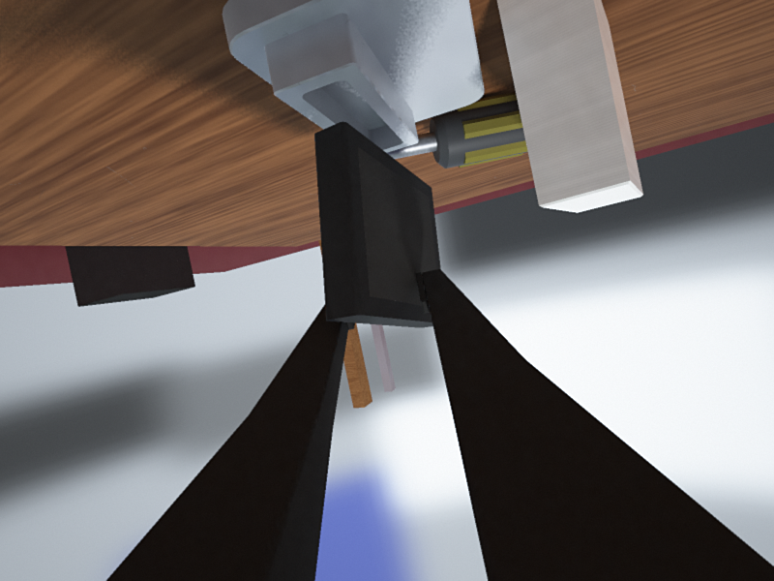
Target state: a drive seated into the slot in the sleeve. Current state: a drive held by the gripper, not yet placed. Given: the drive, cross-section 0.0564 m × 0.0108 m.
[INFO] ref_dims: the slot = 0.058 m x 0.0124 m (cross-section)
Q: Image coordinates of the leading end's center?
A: x=382, y=165
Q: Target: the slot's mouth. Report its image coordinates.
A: x=362, y=124
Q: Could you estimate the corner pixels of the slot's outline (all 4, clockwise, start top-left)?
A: x=298, y=95, x=344, y=78, x=404, y=143, x=373, y=153
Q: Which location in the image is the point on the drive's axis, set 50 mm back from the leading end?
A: x=396, y=320
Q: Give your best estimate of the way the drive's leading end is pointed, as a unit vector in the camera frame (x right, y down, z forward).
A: [-0.09, -0.98, 0.17]
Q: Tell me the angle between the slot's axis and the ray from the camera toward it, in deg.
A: 69 deg
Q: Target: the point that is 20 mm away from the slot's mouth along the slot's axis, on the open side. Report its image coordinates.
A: x=375, y=188
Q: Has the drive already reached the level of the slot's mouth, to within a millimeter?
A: No
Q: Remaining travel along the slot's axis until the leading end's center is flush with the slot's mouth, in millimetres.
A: 11.7 mm
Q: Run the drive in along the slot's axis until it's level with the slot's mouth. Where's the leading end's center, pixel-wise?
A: x=374, y=130
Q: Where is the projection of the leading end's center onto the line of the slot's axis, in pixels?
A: x=370, y=161
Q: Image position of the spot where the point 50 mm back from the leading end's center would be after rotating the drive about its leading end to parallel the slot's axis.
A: x=413, y=318
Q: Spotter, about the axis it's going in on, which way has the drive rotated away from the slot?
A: Counterclockwise
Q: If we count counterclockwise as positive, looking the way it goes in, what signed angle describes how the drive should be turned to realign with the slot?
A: -12°
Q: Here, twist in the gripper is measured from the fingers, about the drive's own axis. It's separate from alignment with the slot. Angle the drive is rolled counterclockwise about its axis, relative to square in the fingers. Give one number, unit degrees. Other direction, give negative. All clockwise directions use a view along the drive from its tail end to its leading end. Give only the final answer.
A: 23
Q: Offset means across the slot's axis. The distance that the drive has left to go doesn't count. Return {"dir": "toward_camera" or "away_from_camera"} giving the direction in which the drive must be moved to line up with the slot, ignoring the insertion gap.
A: {"dir": "toward_camera"}
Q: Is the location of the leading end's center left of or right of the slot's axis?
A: Right
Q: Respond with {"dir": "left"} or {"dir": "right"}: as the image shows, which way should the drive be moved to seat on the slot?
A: {"dir": "left"}
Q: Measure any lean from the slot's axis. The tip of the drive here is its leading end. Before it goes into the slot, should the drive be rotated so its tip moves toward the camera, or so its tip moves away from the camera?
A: It should be rotated so its tip moves toward the camera.
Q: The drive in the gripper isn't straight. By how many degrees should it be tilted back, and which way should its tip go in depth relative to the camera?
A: 11°, tip toward the camera
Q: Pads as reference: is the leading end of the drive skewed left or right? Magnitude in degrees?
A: Right, 6 deg
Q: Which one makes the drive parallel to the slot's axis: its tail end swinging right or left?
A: Right
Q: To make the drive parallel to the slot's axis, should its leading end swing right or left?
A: Left
